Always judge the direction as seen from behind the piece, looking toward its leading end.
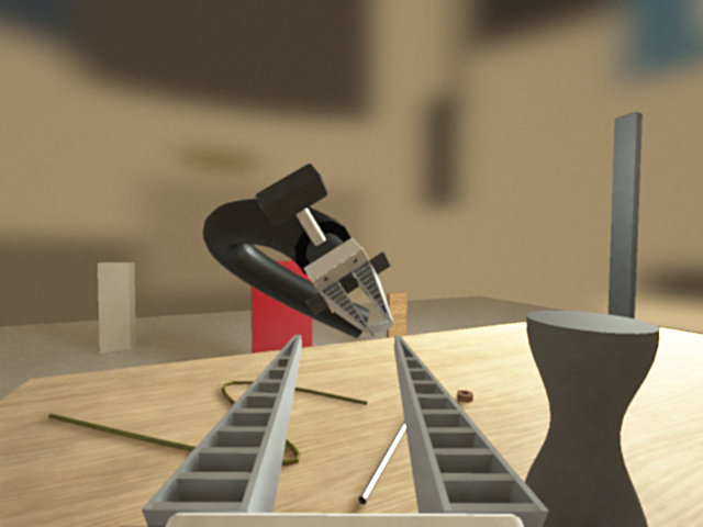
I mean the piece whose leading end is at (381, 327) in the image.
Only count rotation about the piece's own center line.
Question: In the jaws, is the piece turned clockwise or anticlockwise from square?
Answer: Anticlockwise
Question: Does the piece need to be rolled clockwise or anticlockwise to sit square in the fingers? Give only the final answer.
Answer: Clockwise
